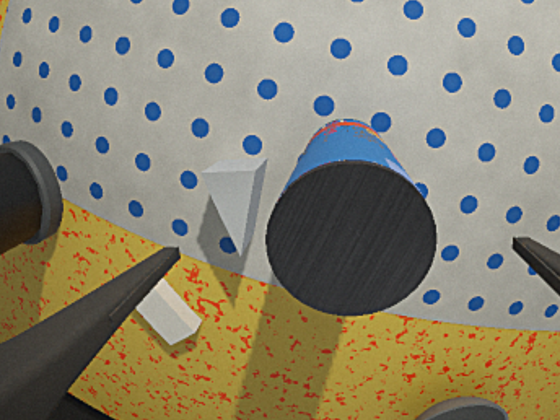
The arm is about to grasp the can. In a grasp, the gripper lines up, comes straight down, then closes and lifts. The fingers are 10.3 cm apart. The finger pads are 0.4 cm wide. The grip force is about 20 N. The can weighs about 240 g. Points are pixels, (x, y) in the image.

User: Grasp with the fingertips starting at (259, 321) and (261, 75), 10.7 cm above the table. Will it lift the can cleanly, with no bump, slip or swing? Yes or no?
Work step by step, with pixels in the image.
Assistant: Way in: clear.
Between the pads: nothing. They close 0.6 cm to the side of it.
Answer: No
